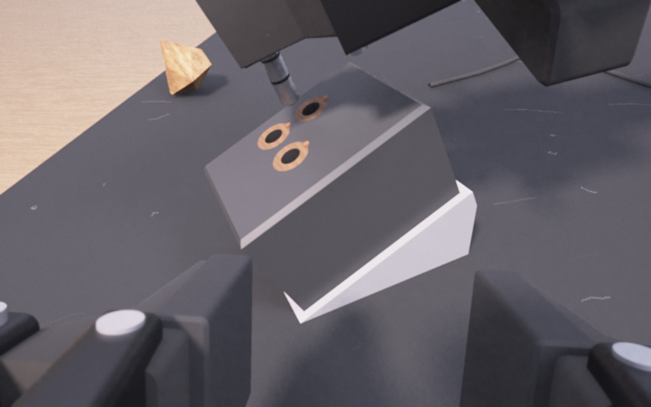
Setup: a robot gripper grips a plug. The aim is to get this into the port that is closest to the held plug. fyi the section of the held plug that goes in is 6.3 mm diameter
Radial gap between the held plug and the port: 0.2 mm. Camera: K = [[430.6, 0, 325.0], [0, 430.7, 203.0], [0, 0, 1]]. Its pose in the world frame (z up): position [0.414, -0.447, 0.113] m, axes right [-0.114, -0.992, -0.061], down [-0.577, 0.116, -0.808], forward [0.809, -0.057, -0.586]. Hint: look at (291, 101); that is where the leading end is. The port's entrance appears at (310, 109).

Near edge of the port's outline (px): (313, 113)
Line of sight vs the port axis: 60°
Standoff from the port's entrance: 6.6 mm
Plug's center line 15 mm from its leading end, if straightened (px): (267, 63)
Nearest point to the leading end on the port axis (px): (301, 93)
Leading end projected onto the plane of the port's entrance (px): (300, 117)

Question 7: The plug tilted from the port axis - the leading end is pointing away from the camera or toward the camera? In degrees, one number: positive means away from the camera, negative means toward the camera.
2

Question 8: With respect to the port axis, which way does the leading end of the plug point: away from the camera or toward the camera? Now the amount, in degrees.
Away, 2°

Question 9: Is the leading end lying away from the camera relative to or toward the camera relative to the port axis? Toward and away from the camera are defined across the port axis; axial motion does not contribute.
Toward

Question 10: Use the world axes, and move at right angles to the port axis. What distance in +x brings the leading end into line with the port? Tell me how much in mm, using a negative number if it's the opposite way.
1.6

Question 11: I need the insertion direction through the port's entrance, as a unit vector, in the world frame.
[0.13, -0.39, -0.91]

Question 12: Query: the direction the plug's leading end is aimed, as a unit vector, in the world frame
[0.15, -0.29, -0.94]

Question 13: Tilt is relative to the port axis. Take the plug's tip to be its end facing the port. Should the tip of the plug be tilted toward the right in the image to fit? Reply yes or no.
yes

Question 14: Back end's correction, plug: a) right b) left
b
